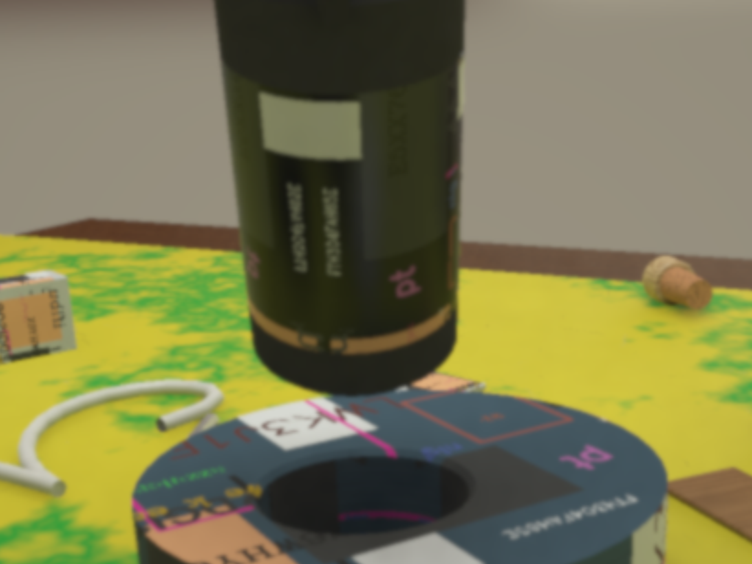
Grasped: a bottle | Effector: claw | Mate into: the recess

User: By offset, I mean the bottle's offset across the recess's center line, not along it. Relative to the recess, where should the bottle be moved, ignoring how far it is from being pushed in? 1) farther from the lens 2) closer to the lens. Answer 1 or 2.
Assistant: 2
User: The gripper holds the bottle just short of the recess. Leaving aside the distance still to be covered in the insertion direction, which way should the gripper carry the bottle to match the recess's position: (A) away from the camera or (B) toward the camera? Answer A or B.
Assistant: B
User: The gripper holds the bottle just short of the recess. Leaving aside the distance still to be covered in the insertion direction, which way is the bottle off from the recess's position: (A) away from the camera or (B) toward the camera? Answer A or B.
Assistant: A
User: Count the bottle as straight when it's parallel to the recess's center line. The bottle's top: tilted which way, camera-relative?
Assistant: Toward the camera.
